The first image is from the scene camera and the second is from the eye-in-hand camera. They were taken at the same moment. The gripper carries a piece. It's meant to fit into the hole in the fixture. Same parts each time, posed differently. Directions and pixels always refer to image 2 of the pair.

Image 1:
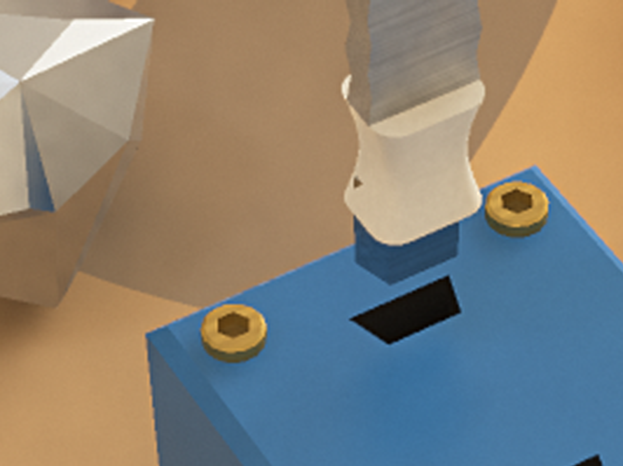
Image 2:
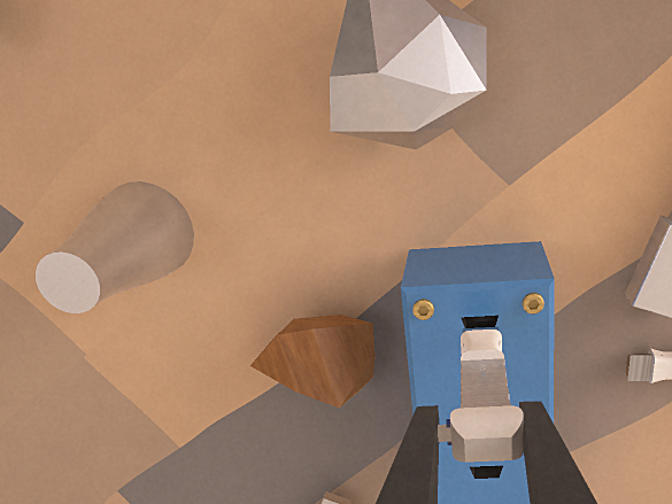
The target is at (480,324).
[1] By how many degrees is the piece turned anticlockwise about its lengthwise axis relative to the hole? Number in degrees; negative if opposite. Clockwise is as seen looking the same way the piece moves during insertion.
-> 0
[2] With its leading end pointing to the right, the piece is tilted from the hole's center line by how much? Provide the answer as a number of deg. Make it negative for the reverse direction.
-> 0

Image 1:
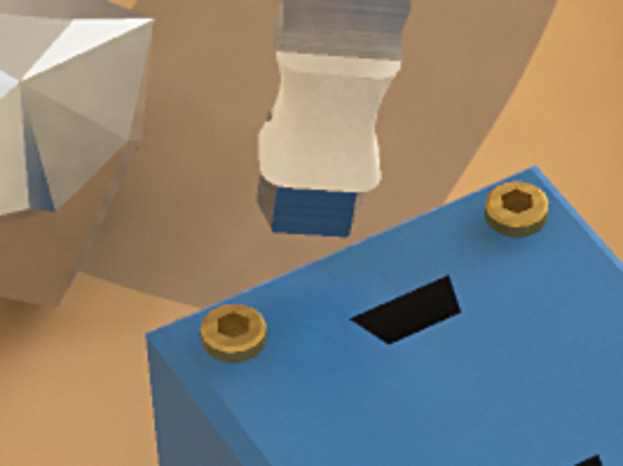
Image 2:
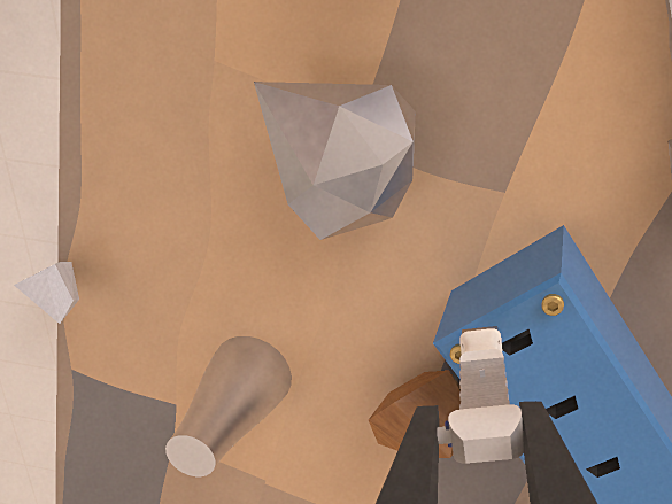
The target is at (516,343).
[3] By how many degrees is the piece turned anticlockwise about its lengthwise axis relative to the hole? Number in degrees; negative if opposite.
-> -28
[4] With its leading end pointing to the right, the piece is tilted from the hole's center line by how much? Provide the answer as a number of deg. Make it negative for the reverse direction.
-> -7
